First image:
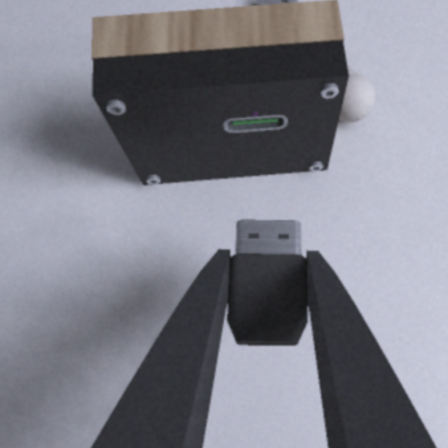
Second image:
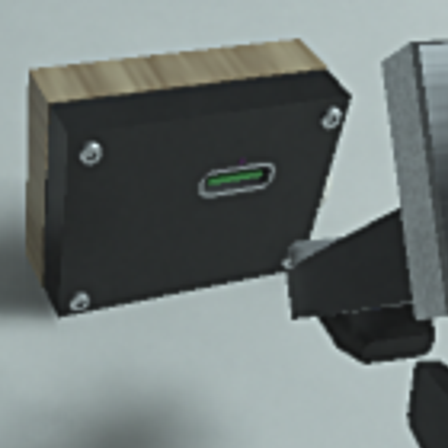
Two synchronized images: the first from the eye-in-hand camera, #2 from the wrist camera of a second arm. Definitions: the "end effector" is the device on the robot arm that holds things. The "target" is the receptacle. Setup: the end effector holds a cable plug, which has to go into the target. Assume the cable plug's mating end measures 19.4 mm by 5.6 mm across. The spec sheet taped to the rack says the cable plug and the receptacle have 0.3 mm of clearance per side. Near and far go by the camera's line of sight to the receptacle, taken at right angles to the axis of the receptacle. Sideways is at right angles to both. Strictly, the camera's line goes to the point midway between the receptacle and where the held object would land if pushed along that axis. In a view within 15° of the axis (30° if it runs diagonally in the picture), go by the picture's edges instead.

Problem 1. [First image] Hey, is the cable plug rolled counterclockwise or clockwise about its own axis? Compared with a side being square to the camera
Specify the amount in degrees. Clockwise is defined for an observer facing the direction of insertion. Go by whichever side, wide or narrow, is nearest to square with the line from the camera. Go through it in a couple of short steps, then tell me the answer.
Across its tip, its midline runs from (236, 223) to (301, 224)
Square to the camera, that would run from (236, 223) to (301, 224)
So it's rolled about 0°
Answer: 0°

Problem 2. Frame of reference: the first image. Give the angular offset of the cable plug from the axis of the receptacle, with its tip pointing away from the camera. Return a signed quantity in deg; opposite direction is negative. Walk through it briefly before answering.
If it were straight, the cable plug would be seen about 68° from end-on
It's seen about 64° from end-on
Its back end leans 68 - 64 = 4° closer to the camera, so its tip points farther from the camera
Answer: 4

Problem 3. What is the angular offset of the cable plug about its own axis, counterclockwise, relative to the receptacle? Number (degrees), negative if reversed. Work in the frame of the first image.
-1

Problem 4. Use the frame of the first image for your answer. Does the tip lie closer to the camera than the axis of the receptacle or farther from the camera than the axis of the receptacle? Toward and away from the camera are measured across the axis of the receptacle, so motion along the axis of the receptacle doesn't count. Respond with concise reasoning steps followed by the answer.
The first image: tip at (268, 223), receptacle at (255, 124)
The second image: tip at (325, 247), receptacle at (237, 179)
Let g be the gap along the axis, d the offset away from the first image's camera, and s the offset to the right in the first image
s ≈ 1.2 mm
In the first image it looks 28.8 mm out along the axis: 0.83 g + 0.56 d = 28.8
In the second image it looks 6.8 mm across the axis (right is positive): -0.6 d + 0.8 s = 6.8
Solving: g = 41.3 mm, d = -9.7 mm
Answer: Closer
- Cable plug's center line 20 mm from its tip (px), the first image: (267, 287)
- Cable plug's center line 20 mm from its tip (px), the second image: (363, 301)
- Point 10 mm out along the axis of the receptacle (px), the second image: (254, 202)
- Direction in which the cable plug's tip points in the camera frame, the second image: [-0.29, -0.68, 0.67]
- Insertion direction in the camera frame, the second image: [-0.38, -0.71, 0.59]
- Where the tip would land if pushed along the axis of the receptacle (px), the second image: (247, 147)
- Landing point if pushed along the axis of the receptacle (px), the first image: (257, 106)

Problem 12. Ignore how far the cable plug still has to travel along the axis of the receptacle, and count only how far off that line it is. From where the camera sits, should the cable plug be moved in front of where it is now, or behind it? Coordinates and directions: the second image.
behind

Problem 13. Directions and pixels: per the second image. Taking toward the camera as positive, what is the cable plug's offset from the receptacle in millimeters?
7.0 mm

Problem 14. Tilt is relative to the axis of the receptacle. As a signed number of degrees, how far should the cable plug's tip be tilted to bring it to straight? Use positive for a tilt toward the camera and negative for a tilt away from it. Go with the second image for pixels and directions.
+7°

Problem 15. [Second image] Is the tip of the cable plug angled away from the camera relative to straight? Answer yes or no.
yes
